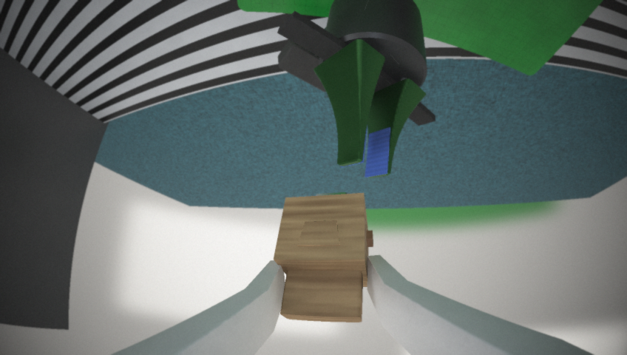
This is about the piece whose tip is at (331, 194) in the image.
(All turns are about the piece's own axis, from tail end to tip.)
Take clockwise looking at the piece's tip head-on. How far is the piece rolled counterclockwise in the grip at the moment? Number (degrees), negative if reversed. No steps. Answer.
-10

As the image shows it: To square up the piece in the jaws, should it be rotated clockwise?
Yes

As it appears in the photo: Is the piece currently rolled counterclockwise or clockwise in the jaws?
Counterclockwise

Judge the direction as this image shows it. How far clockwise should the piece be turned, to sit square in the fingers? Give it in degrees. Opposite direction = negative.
10
